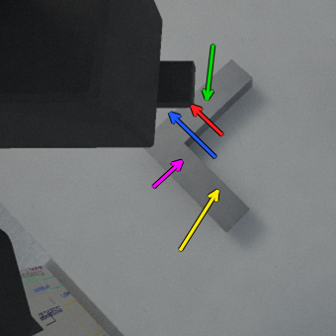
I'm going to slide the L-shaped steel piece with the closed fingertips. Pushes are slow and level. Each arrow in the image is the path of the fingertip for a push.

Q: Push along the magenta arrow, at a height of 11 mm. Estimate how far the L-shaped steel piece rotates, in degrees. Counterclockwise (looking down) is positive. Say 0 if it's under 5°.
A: 0
